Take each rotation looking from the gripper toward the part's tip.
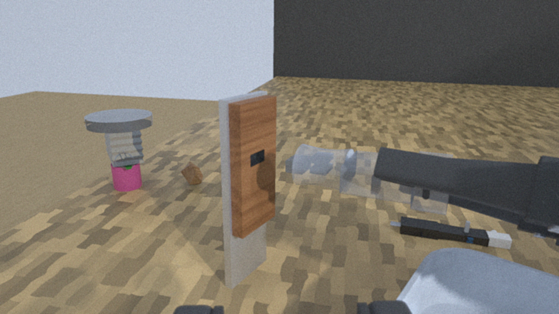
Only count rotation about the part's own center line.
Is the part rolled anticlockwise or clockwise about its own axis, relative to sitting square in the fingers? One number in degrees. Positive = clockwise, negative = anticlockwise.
-26
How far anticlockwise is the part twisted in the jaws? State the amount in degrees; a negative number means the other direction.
26
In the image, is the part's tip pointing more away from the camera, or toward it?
away
